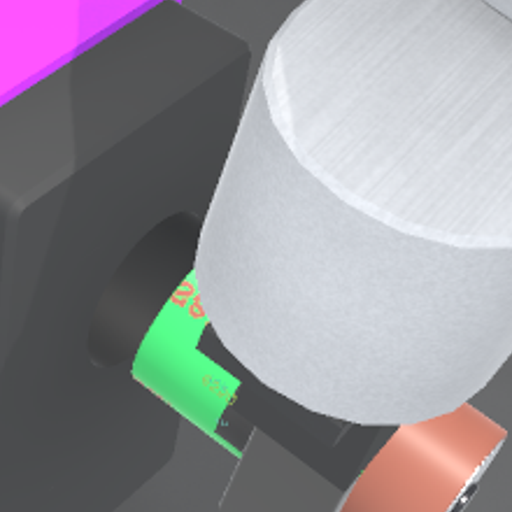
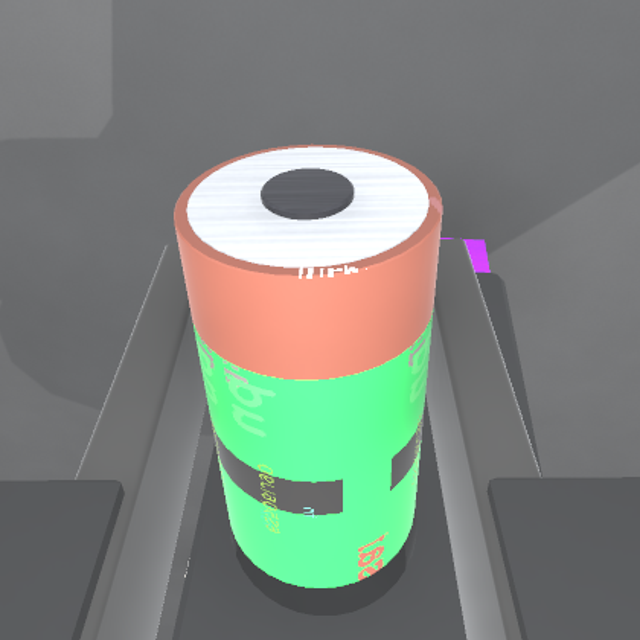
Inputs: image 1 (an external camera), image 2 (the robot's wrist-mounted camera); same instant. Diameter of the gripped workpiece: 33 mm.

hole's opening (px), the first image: (146, 290)
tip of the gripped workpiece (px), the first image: (184, 308)
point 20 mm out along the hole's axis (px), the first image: (229, 344)
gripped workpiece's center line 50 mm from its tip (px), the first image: (403, 469)
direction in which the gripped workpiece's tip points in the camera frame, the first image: [-0.75, -0.55, 0.35]
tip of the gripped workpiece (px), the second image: (321, 498)
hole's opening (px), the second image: (323, 514)
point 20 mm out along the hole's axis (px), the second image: (326, 460)
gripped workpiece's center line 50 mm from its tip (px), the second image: (311, 269)
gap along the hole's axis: 8.6 mm
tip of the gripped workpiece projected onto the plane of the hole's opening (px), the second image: (320, 519)
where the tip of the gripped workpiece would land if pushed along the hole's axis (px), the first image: (149, 285)

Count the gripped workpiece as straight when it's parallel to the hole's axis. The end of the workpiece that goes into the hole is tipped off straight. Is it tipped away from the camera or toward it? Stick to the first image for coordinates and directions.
toward

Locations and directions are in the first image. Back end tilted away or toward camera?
away
